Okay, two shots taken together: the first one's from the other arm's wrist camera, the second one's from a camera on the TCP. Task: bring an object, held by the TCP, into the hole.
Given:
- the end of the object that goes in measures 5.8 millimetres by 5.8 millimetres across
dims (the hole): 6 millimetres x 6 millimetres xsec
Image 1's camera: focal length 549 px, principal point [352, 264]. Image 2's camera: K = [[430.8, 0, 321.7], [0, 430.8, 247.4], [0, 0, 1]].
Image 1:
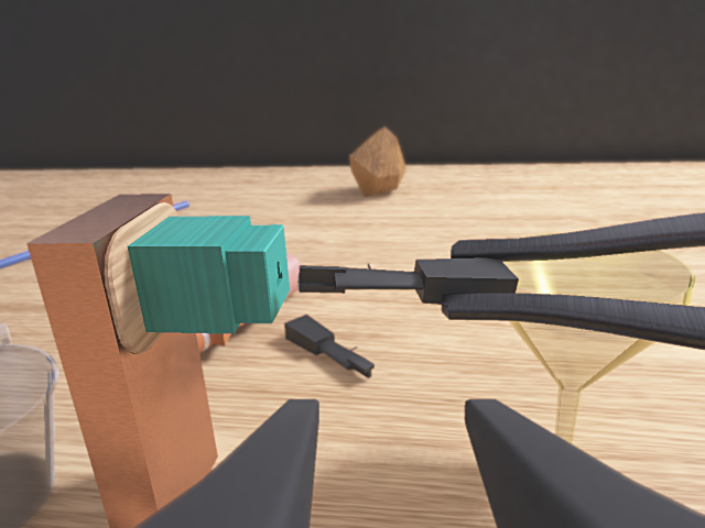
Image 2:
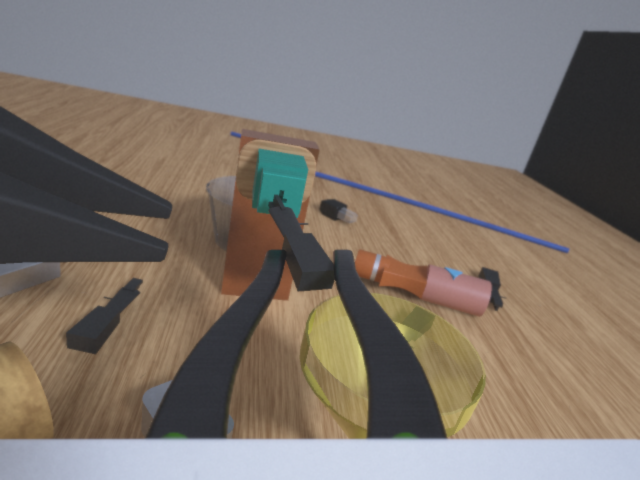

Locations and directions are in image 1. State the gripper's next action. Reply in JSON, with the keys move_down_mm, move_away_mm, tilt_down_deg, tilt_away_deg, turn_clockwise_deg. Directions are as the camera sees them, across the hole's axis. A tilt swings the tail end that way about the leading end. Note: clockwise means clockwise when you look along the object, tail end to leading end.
{"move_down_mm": -1.1, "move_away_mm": 2.9, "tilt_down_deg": -1, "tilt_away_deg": -17, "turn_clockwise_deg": 1}
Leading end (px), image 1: [298, 277]
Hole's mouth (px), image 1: [278, 272]
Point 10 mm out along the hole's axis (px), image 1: [316, 272]
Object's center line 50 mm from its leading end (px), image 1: [484, 282]
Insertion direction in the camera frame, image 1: [-0.99, 0.00, 0.13]
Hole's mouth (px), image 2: [281, 196]
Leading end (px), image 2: [275, 199]
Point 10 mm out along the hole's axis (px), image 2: [282, 204]
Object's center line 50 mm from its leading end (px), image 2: [312, 270]
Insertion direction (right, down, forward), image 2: [-0.14, -0.46, 0.88]
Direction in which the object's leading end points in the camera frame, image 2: [-0.35, -0.60, 0.72]
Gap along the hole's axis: 6 mm
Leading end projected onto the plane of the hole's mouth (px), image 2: [274, 195]
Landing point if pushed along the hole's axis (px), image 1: [275, 276]
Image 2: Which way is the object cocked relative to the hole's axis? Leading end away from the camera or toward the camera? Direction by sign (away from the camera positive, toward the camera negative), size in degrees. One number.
-12
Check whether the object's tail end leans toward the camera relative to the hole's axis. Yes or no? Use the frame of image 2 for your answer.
No
